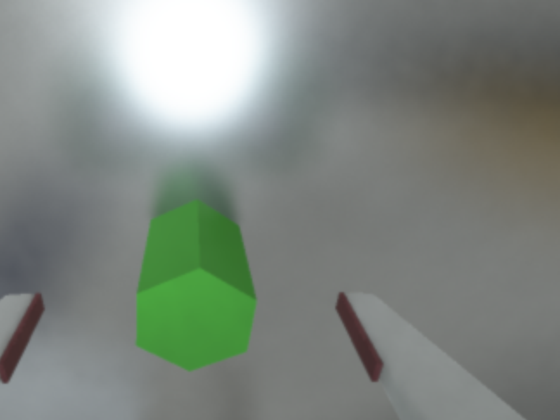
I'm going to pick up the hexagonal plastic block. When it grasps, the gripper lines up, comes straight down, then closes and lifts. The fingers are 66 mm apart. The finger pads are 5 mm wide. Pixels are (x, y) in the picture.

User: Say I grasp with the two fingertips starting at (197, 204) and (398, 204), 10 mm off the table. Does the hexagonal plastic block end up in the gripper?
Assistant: No
